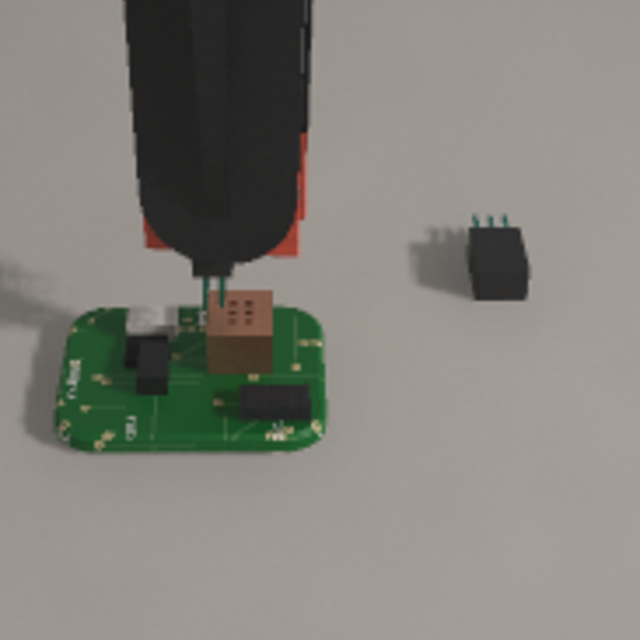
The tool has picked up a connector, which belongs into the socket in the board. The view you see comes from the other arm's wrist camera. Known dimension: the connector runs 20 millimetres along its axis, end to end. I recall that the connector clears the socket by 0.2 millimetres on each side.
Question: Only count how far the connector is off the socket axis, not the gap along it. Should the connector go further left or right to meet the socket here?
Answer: right
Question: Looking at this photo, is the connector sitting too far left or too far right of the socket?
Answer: It's sitting too far left.
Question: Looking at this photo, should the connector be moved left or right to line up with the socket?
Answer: It should be moved right.
